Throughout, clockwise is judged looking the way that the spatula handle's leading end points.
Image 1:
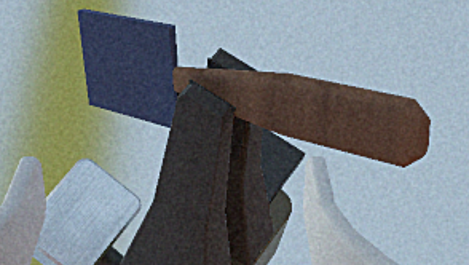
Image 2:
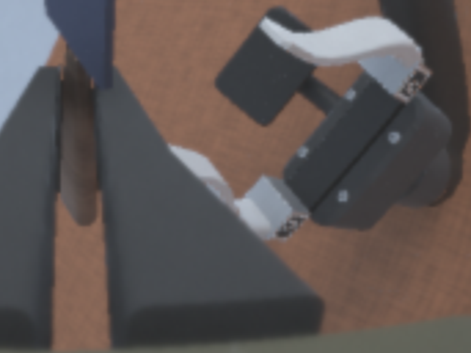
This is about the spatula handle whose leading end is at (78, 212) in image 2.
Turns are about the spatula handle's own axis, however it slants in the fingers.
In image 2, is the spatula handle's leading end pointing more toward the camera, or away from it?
away
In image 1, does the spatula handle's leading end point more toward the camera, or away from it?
toward
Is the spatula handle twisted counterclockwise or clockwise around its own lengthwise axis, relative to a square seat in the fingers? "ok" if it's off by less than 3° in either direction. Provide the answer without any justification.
counterclockwise
